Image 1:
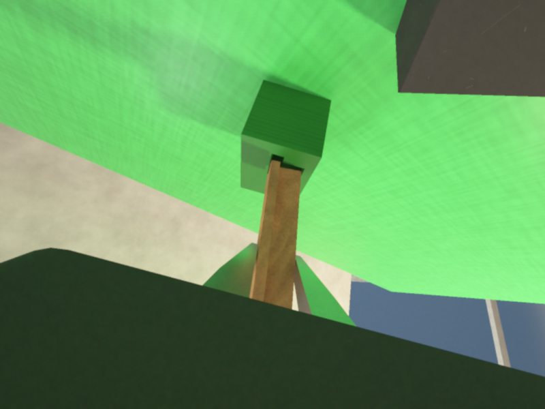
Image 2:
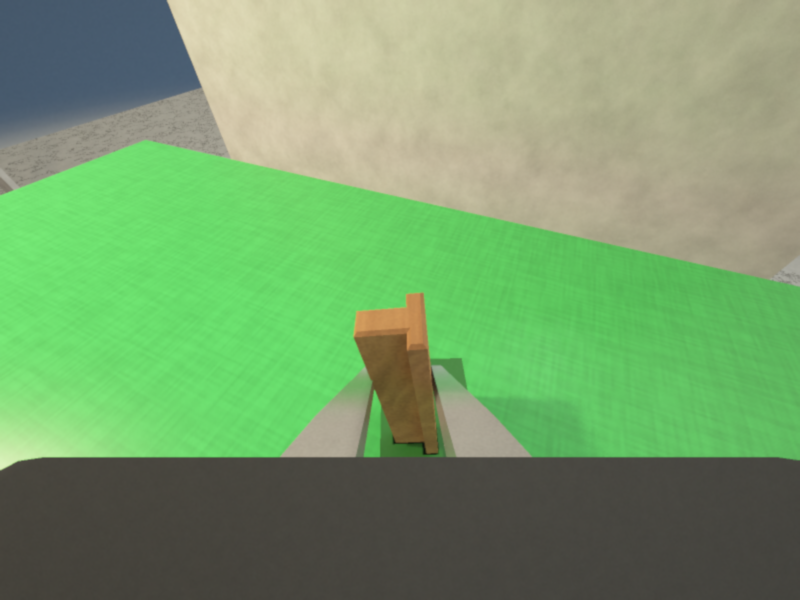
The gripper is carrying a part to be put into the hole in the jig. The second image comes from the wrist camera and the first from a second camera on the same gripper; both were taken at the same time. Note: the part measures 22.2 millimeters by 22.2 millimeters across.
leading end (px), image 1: (284, 171)
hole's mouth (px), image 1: (285, 169)
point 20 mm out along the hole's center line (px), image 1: (279, 192)
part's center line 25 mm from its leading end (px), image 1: (281, 202)
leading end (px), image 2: (416, 432)
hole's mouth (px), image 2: (414, 431)
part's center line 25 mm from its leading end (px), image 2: (412, 415)
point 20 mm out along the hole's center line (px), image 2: (416, 417)
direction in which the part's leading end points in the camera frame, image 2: [0.12, 0.67, 0.73]
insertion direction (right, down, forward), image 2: [0.00, 0.67, 0.74]
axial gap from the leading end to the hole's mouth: 0.0036 m
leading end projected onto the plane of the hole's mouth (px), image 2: (416, 434)
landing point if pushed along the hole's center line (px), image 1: (285, 167)

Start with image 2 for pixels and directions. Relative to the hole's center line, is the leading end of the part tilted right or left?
right

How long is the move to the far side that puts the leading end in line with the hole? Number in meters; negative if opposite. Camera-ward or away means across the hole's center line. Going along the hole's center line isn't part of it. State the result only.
0.0020

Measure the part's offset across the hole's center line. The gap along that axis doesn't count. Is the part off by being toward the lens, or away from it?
Toward the lens, 2.0 mm.

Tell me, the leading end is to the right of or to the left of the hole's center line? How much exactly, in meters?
right, 0.0010 m

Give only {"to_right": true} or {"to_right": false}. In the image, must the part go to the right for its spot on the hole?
{"to_right": false}

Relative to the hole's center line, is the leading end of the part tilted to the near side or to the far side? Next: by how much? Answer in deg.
far side, 1°

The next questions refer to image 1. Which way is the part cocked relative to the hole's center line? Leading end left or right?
left

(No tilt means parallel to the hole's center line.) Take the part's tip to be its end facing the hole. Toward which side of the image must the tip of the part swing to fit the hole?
Right
